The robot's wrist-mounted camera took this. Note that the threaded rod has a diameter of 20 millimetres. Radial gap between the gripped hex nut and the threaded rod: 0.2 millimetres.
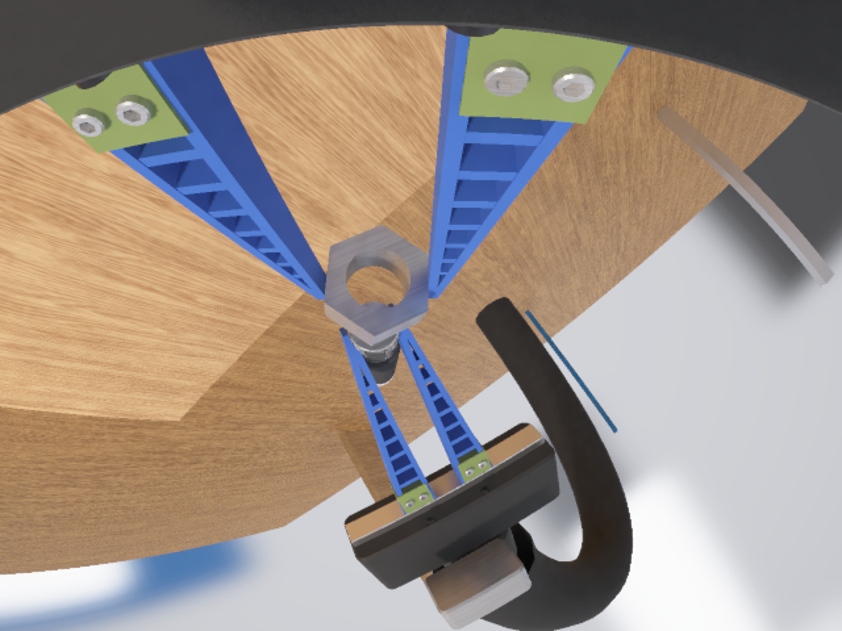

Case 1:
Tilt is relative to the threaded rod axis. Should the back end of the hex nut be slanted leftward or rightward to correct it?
It should be slanted leftward.
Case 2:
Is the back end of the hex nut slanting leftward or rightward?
It slants rightward.
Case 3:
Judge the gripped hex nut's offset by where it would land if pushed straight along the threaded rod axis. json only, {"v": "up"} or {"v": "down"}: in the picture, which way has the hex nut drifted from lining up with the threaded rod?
{"v": "up"}
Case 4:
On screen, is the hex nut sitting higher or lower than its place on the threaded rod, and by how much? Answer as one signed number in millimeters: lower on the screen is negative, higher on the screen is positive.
+9.1 mm
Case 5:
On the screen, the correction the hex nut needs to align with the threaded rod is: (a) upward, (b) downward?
(b) downward
